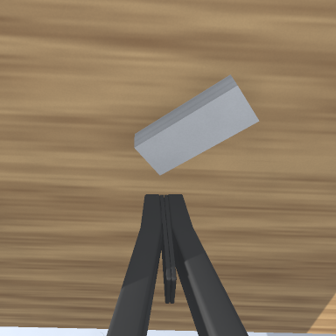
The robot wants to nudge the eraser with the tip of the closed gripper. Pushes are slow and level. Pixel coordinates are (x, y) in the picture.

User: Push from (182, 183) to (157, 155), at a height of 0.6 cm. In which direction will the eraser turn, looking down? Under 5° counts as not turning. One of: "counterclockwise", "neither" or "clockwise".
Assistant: clockwise
